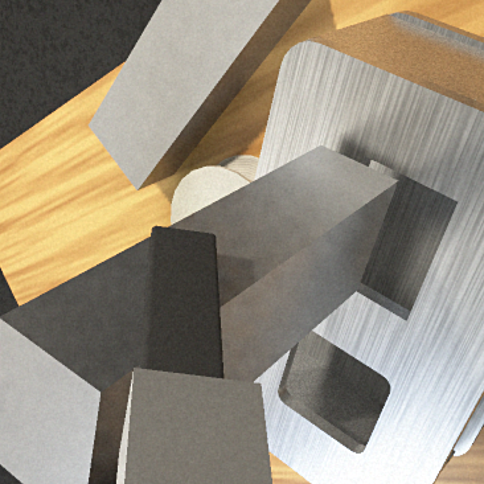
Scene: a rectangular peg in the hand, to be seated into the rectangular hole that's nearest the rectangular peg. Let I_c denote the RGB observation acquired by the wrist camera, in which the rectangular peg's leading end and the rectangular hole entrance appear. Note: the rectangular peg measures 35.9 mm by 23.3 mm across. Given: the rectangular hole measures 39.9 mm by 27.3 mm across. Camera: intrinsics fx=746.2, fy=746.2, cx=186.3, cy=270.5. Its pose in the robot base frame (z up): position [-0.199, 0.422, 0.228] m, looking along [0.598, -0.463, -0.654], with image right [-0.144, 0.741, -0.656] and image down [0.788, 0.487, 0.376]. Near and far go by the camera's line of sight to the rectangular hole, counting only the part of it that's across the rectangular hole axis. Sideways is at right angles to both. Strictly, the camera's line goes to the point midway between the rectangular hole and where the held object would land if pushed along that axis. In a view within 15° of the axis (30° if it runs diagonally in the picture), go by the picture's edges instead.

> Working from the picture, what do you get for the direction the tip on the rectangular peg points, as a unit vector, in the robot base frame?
[0.03, -0.06, -1.00]
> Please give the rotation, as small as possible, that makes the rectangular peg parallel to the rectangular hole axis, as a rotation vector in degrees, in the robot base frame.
[3, 2, 0]
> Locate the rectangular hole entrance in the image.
[386, 241]
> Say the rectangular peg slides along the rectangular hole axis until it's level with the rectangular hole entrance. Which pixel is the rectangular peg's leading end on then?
[348, 213]
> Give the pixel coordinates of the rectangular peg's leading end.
[339, 219]
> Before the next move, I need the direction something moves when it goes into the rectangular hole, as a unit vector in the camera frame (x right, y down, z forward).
[0.66, -0.38, 0.65]
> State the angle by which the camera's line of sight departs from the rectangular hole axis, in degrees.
35.4
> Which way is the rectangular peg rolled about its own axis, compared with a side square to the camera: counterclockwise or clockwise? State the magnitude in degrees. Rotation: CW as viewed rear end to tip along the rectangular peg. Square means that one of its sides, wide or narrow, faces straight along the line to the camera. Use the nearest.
31.5 deg counterclockwise
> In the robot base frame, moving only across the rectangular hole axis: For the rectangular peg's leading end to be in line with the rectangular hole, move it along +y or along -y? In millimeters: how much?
13 mm +y
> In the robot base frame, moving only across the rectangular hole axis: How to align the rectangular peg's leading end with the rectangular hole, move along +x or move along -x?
+x
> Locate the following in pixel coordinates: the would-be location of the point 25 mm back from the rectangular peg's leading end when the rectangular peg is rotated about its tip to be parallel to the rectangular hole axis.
[288, 252]
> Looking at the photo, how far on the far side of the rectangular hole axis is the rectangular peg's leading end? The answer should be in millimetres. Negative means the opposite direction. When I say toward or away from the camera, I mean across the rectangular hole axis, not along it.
5
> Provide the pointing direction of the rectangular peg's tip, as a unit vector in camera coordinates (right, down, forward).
[0.61, -0.38, 0.70]
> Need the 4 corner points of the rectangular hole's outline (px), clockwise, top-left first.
[365, 156], [458, 201], [406, 321], [326, 273]
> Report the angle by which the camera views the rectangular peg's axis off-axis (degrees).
33.9
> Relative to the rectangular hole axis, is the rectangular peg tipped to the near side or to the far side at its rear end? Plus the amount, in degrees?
3.4 deg to the near side
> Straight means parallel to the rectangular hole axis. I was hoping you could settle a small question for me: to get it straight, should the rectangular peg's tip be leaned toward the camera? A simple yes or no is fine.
Yes
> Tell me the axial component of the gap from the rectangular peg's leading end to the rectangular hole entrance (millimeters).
5
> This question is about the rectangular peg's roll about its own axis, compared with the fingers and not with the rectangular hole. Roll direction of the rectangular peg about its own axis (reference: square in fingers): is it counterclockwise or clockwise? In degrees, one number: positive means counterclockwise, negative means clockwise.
0.0
